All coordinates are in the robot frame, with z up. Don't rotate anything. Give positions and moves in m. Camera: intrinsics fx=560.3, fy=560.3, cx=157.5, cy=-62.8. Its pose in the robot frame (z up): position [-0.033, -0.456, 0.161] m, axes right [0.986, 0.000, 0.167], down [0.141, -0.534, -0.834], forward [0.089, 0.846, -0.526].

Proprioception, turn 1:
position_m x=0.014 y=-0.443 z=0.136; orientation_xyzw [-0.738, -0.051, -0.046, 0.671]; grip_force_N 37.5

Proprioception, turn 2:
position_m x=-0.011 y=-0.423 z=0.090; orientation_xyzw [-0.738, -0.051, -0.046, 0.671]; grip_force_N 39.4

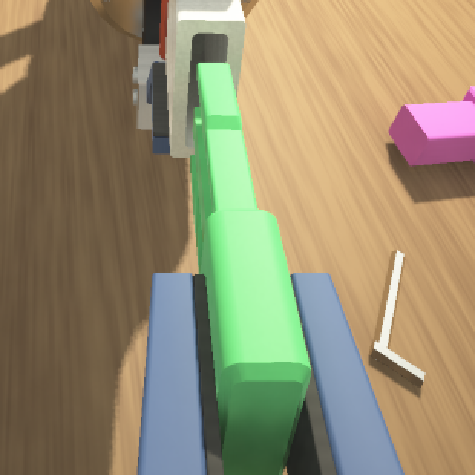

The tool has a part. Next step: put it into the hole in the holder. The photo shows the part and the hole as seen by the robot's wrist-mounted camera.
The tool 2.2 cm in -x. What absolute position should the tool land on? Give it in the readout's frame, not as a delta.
x=-0.033 y=-0.423 z=0.090
